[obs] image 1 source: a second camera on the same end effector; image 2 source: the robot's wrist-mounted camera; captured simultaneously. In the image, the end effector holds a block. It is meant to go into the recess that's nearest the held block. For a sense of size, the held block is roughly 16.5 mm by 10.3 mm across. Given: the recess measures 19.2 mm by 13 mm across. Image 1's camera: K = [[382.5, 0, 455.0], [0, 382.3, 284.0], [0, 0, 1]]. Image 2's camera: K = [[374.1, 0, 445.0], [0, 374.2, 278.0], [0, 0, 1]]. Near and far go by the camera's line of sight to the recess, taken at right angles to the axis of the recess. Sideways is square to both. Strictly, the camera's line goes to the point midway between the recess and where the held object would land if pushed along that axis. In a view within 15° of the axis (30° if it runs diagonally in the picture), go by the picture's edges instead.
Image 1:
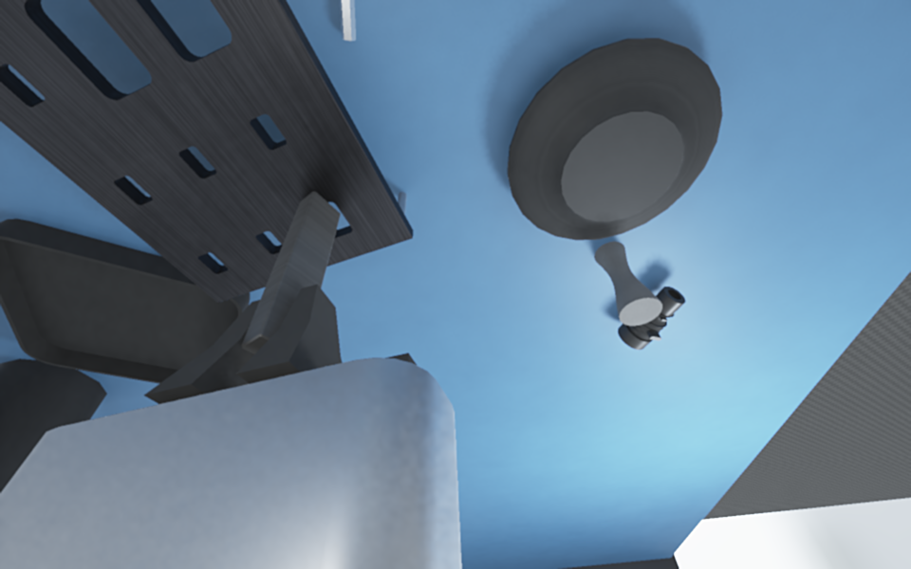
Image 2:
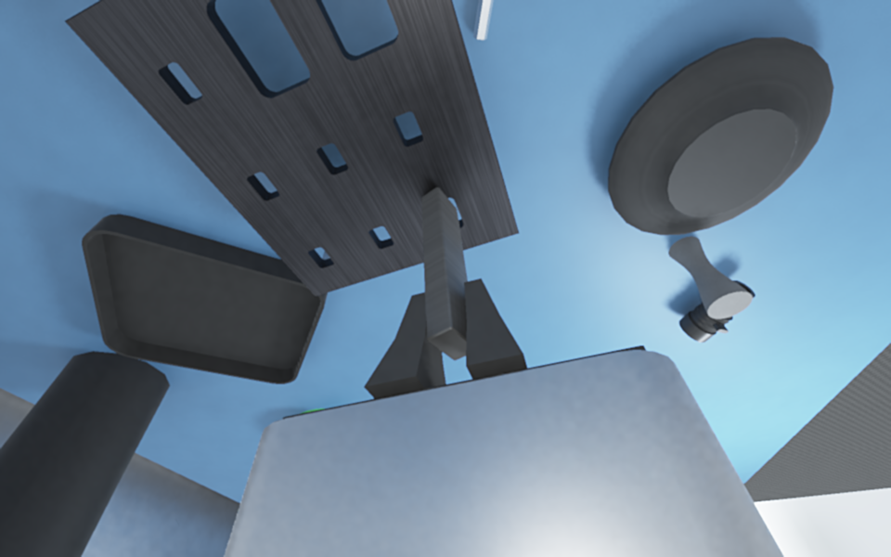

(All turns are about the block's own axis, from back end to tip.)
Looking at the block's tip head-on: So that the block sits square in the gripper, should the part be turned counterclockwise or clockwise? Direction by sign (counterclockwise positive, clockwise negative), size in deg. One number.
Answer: 18.7

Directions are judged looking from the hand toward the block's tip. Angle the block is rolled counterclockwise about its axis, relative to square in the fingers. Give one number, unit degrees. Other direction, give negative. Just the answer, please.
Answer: 18.7

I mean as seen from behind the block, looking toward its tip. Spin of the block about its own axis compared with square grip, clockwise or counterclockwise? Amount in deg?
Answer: Counterclockwise, 18.7 degrees

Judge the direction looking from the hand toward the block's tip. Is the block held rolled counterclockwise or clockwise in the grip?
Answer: Counterclockwise
